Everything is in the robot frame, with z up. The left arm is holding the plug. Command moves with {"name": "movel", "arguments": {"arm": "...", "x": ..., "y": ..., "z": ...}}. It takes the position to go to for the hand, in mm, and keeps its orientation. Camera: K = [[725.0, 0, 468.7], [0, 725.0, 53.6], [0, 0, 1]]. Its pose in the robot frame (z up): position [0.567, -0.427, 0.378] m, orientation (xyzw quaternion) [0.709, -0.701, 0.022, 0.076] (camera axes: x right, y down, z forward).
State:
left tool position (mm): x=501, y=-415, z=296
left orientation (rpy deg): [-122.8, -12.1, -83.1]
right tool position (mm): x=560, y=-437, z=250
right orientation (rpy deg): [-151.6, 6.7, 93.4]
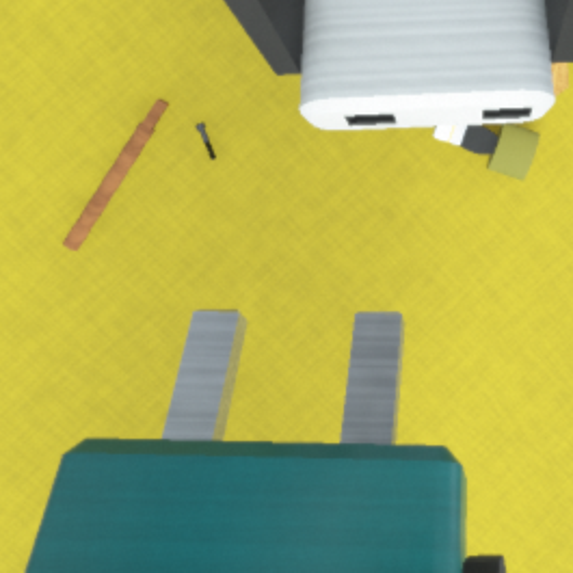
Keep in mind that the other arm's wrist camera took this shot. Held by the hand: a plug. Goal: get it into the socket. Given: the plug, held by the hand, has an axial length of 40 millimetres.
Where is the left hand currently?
x=501, y=-415, z=296
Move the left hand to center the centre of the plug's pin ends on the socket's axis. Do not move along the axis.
{"name": "movel", "arguments": {"arm": "left", "x": 499, "y": -435, "z": 292}}
